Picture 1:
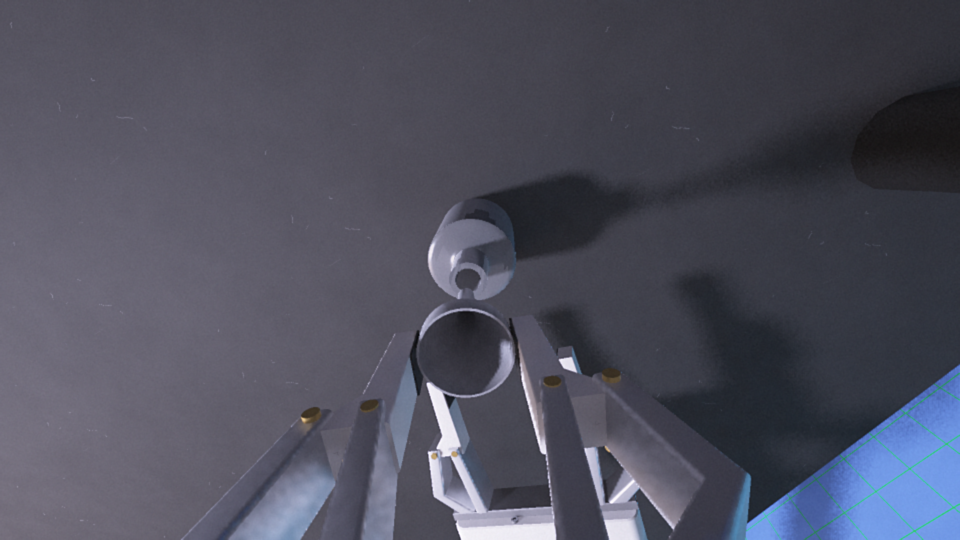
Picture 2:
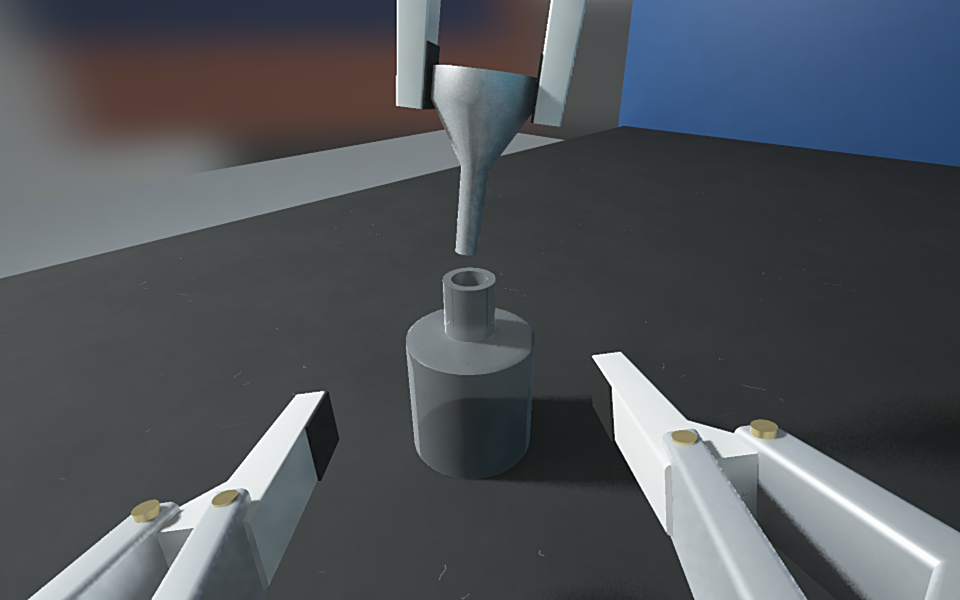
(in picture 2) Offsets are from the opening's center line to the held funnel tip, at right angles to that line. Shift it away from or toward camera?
Away

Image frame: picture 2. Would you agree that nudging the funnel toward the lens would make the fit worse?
Yes

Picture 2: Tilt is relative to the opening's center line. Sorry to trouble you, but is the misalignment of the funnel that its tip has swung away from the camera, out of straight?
No

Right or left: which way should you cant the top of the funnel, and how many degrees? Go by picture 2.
Left, 7.2 degrees

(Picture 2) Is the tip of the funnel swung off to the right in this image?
No.

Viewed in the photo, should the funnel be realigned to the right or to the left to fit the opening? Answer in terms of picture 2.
Right

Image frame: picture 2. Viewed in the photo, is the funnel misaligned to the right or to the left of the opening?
Left
